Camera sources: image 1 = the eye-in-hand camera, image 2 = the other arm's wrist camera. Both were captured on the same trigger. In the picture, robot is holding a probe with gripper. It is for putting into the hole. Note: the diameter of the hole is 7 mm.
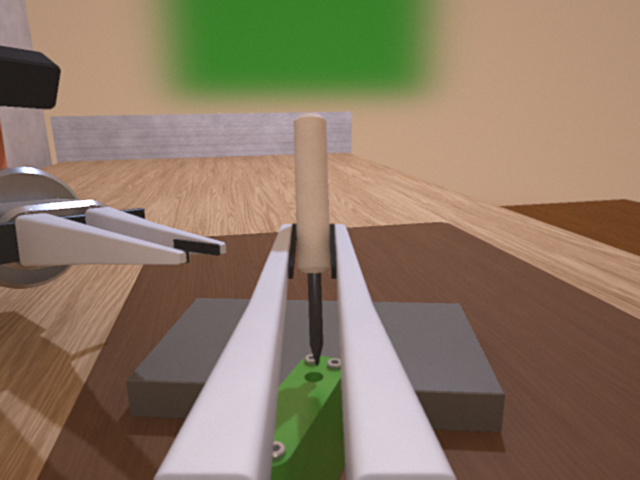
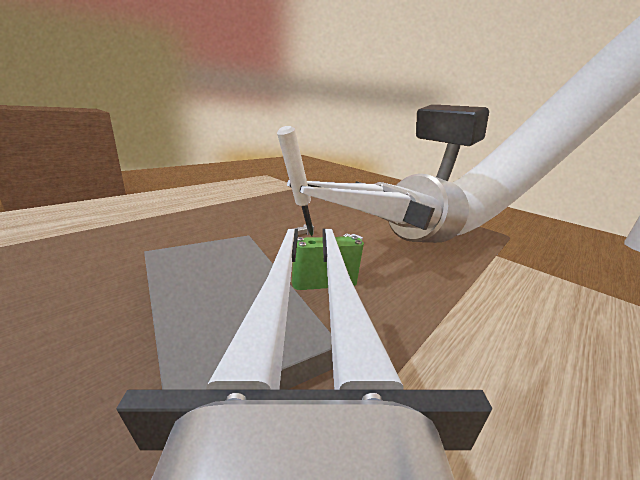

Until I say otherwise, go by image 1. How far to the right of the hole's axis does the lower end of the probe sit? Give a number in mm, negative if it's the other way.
1.2
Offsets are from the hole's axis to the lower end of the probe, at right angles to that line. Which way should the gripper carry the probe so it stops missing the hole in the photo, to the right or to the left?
It should carry it to the left.
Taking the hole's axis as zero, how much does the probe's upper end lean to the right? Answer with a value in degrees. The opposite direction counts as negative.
-0.7
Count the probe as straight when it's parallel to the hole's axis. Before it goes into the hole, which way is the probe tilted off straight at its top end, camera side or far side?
Far side
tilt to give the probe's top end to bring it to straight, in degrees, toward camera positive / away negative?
+20.0°
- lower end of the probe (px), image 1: (317, 365)
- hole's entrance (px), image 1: (313, 376)
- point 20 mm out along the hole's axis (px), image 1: (312, 326)
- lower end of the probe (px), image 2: (312, 236)
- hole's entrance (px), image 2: (312, 242)
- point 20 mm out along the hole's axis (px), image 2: (314, 220)
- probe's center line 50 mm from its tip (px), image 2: (299, 184)
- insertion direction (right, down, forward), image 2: [-0.08, 0.90, 0.43]
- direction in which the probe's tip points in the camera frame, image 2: [0.19, 0.77, 0.60]
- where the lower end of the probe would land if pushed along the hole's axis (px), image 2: (311, 241)
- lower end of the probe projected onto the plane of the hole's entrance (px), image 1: (317, 377)
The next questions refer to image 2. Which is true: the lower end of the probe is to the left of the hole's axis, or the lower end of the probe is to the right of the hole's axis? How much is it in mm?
left, 0.4 mm
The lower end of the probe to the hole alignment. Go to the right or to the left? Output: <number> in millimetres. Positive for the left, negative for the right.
-0.4
